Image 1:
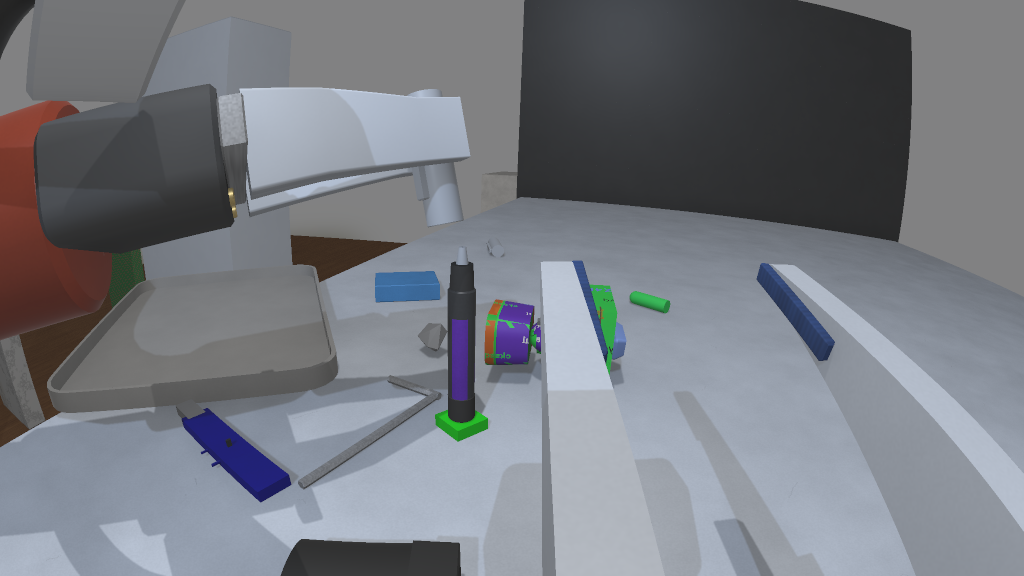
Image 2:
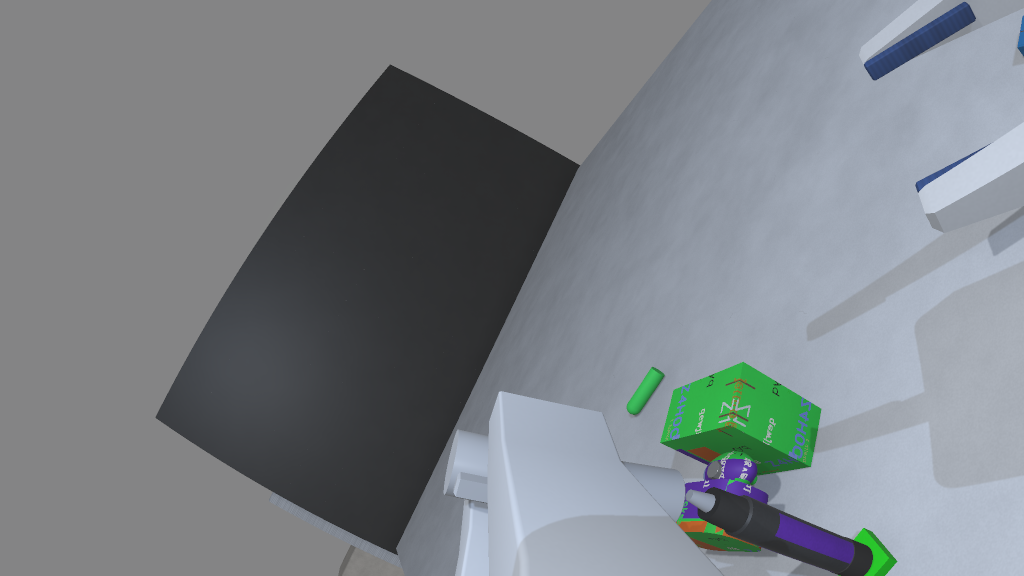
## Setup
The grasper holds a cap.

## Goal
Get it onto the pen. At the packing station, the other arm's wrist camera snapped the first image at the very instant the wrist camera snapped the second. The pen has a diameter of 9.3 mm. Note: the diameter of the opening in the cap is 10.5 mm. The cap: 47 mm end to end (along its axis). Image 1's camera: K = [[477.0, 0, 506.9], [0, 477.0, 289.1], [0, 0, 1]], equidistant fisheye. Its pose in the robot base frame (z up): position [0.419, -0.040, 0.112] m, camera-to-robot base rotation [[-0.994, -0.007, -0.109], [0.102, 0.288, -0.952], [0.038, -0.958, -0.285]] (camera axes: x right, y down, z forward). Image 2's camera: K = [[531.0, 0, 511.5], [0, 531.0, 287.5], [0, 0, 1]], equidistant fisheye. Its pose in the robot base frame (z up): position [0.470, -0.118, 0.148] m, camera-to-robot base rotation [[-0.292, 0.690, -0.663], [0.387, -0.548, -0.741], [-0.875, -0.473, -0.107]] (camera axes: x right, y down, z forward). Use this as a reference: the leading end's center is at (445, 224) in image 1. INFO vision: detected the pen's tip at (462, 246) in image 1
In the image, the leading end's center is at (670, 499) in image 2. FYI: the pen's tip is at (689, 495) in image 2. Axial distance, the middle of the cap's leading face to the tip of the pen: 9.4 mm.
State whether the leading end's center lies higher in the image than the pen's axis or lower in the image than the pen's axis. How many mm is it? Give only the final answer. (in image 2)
lower, 2.5 mm
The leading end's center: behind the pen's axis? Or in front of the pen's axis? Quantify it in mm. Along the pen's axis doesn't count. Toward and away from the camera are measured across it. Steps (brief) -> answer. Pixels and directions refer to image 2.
Image 2: leading end at (670, 499), pen at (689, 495)
Image 1: leading end at (445, 224), pen at (462, 246)
Let g be the gap along the axis, d the offset away from image 2's camera, and s the offset downward in image 2
s ≈ 2.5 mm
In image 2 it looks 3.4 mm out along the axis: 0.84 g + 0.55 d - 0.01 s = 3.4
In image 1 it looks -6.0 mm across the axis (right is positive): 0.47 d - 0.88 s = -6.0
Solving: g = 9.4 mm, d = -8.1 mm
Final answer: in front, 8.1 mm
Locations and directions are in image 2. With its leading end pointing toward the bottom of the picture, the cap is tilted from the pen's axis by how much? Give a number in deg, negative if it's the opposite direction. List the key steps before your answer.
Leading end at (670, 499)
30 mm back along its center line: (536, 479)
If it were straight, that would be at (550, 445)
The difference has a component of 36.5 px toward the bottom of the picture
At about 5.05 px/mm, that's 36.5 / 5.05 = 7.2 mm
Its back end leans asin(7.2 / 30) = 14° that way, so its leading end points toward the top of the picture
Final answer: -14
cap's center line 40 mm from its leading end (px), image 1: (426, 113)
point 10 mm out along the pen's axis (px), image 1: (462, 219)
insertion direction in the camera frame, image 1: [-0.04, 0.96, 0.29]
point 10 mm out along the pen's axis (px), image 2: (656, 480)
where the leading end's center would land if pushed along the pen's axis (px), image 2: (702, 512)
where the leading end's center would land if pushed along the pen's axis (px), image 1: (445, 250)
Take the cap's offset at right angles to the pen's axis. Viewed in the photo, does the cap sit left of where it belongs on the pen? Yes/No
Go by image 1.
Yes
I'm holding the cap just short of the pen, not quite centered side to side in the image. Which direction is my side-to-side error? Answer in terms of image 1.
Leftward.
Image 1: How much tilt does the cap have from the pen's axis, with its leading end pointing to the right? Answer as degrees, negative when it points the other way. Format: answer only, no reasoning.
11
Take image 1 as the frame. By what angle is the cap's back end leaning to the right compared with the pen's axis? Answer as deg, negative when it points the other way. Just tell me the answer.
-11
